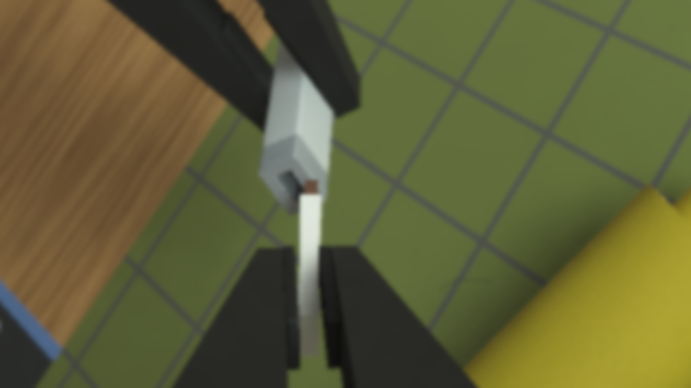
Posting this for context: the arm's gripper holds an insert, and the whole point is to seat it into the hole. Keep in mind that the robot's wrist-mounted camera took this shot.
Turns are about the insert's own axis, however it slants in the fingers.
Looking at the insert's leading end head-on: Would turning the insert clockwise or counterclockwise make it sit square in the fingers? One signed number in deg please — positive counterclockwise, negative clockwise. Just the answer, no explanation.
0
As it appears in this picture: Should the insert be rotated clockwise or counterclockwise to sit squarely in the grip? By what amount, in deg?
0 degrees
